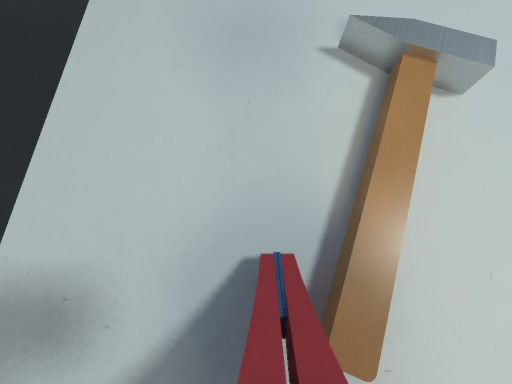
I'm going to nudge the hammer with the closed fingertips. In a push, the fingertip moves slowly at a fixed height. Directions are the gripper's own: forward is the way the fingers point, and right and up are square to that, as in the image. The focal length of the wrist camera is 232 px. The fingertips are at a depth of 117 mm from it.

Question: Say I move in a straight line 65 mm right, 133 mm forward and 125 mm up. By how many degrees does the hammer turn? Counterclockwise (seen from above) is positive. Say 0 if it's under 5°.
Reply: -31

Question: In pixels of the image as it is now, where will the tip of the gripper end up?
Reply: [357, 12]

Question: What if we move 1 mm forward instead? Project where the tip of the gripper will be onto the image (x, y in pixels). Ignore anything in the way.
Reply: [276, 260]

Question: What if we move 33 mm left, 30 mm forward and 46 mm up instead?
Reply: [213, 154]
